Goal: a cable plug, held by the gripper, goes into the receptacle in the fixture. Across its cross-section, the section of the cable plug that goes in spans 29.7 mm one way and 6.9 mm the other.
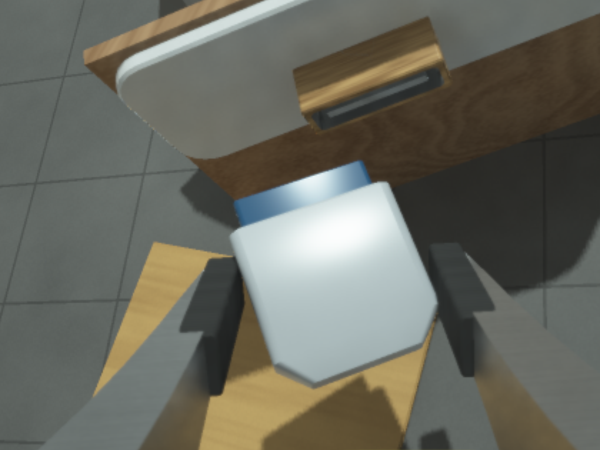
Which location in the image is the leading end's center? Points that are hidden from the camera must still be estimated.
[299, 186]
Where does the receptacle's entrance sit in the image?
[377, 99]
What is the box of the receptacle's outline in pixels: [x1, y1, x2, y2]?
[309, 65, 445, 131]
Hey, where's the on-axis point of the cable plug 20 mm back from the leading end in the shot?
[330, 266]
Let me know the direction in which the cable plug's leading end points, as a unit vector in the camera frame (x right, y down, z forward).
[-0.37, -0.88, 0.32]
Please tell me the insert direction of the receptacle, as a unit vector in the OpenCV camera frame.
[-0.22, -0.86, 0.46]
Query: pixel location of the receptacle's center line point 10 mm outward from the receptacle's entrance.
[387, 136]
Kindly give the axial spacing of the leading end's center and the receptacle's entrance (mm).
13.9
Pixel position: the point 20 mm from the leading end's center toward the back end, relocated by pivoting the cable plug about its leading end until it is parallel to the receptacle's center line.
[315, 266]
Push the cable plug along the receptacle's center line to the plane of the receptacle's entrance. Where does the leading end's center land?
[289, 135]
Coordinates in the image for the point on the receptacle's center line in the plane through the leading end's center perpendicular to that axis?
[391, 150]
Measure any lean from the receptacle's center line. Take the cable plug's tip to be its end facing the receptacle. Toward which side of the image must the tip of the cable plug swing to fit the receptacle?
Right
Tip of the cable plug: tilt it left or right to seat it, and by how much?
Right by 8.6°
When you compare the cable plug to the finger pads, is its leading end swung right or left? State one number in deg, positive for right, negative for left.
-16.8
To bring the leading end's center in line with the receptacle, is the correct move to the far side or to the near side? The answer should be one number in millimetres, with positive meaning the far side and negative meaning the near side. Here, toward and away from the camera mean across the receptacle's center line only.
-5.7
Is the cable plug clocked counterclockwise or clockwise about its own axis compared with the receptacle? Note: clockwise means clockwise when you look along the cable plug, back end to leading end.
Clockwise
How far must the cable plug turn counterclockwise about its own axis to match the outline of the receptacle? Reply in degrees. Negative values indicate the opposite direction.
19.5
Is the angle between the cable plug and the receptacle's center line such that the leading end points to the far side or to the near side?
Near side
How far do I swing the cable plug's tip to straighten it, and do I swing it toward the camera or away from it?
8.4°, away from the camera
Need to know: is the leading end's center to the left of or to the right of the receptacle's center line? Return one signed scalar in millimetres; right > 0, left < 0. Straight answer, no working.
-21.3
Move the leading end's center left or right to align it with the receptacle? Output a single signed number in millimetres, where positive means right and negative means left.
21.3
